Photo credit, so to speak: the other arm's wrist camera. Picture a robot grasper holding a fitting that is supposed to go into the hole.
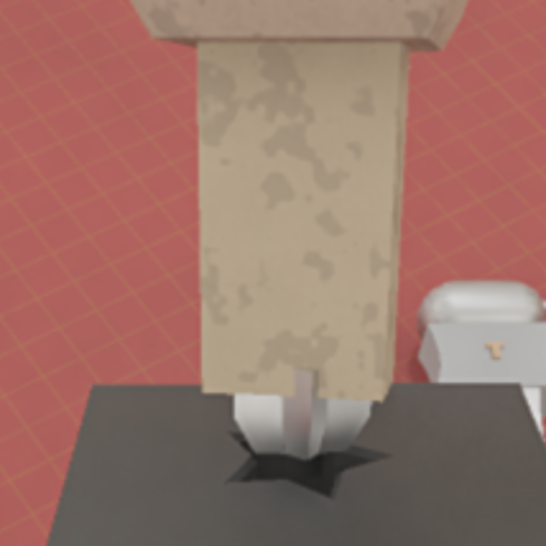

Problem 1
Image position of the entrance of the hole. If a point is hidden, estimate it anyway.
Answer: [301, 456]
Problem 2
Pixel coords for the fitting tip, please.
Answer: [298, 447]
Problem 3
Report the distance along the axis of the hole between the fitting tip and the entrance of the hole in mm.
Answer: 2 mm
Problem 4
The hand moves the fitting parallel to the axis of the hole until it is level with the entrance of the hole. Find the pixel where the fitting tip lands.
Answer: [298, 463]
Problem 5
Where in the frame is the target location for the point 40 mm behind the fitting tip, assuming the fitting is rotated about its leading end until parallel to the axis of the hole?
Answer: [303, 50]
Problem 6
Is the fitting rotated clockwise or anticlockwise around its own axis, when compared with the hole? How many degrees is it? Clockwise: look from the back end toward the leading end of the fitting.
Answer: clockwise, 11°
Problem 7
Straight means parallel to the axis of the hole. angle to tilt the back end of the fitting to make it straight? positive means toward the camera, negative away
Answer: +12°
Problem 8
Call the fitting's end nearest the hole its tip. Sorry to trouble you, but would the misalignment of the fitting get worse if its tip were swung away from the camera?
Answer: No
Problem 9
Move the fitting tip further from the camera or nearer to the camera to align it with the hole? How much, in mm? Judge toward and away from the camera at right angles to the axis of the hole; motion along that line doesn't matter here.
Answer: further, 2 mm
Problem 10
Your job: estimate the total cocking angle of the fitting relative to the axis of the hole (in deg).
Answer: 12°
